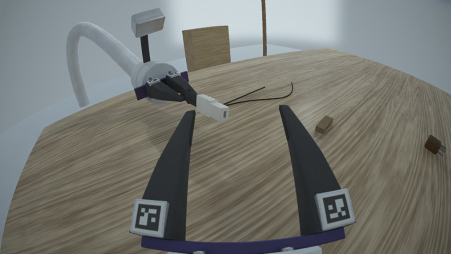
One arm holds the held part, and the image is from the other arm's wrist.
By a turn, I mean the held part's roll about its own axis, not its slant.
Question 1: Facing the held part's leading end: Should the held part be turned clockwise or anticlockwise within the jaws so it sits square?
anticlockwise
